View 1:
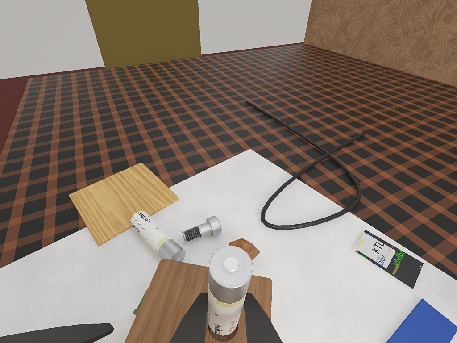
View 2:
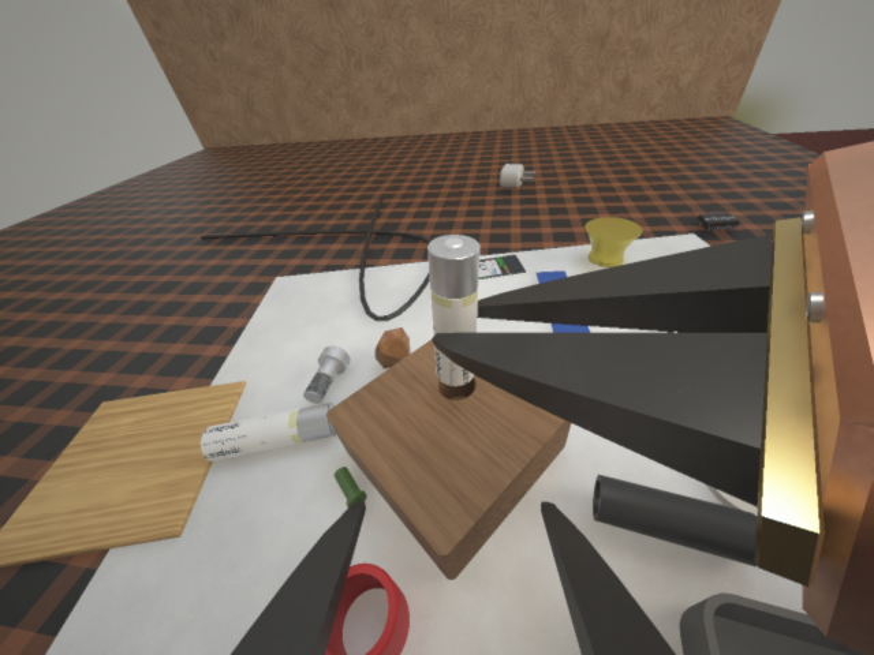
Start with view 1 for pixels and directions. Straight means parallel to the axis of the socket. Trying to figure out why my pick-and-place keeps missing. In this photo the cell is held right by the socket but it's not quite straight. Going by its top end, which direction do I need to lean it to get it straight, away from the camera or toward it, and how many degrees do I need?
Away from the camera, 3°
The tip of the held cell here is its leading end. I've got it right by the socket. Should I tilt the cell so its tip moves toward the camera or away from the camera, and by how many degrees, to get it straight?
Tip toward the camera, 3°
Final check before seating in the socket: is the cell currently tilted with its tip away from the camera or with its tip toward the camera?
It is tilted with its tip 3° away from the camera.
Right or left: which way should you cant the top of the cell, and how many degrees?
Left, 3 degrees
